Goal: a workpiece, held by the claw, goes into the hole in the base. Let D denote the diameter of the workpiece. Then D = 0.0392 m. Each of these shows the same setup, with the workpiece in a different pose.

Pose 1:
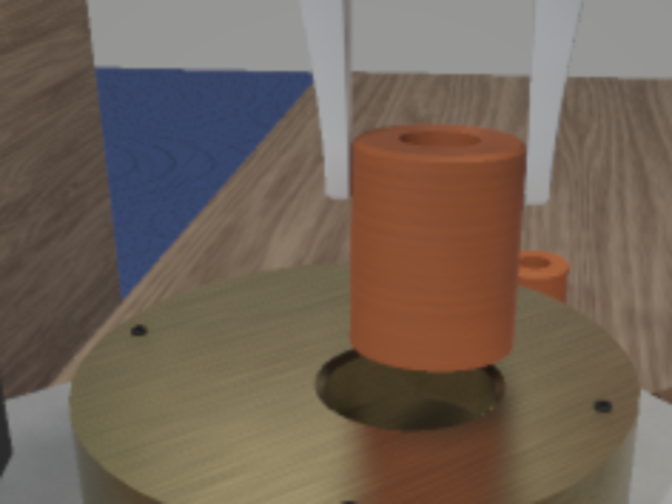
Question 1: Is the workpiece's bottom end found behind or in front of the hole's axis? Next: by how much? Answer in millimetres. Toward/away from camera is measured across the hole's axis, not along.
8.8 mm behind
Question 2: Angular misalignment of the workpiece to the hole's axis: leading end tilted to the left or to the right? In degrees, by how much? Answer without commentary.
1 degree left
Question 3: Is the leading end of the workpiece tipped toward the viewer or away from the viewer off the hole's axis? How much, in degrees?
5 degrees toward

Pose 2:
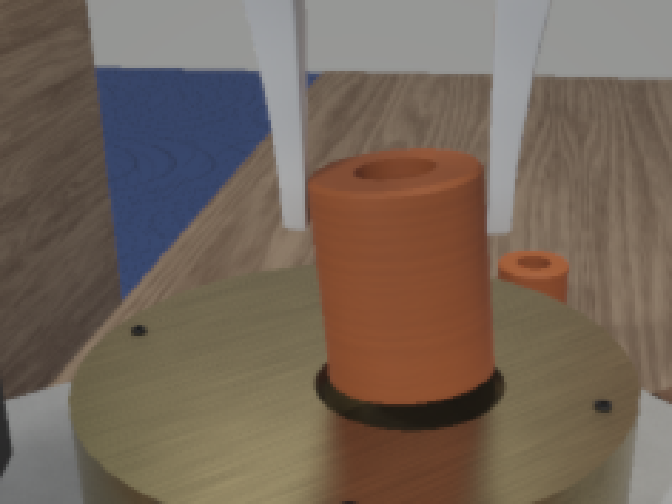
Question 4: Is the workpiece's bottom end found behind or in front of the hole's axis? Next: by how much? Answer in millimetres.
3.2 mm behind
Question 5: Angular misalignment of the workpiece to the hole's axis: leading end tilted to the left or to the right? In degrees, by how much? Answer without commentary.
5 degrees right
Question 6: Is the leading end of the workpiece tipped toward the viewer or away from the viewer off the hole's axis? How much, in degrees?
3 degrees toward
